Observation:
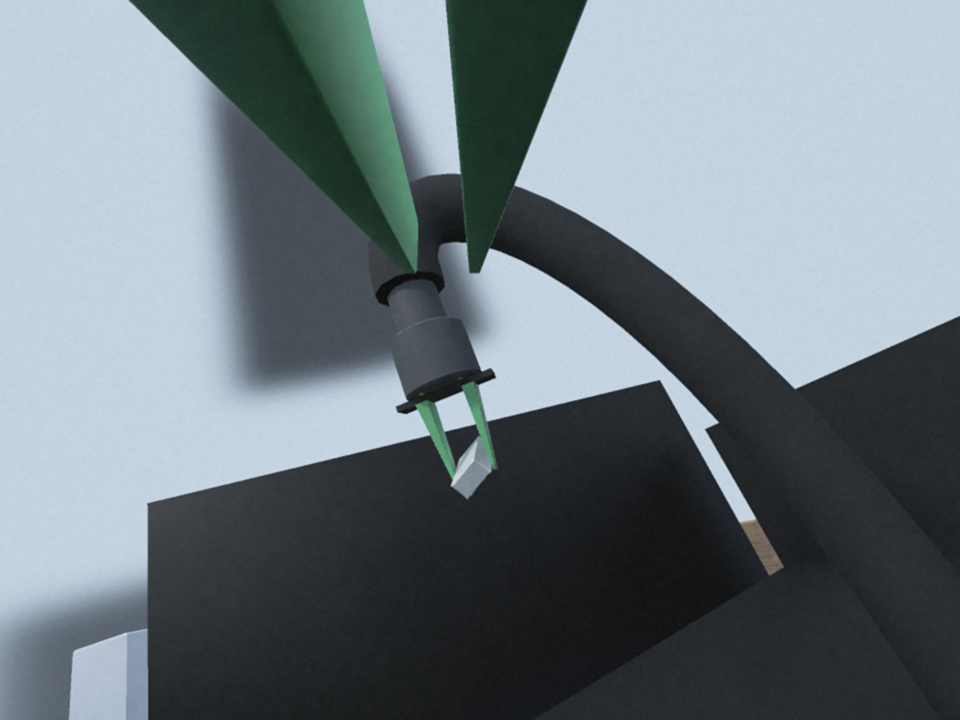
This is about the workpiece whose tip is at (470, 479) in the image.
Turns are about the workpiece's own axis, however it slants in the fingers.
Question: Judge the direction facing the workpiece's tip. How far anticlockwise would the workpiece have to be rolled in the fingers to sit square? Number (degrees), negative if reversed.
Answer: -29
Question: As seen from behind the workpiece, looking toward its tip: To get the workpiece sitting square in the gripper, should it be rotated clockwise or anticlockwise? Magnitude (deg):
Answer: anticlockwise, 29 degrees
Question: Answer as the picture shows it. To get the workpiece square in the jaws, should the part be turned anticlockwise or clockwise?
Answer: clockwise
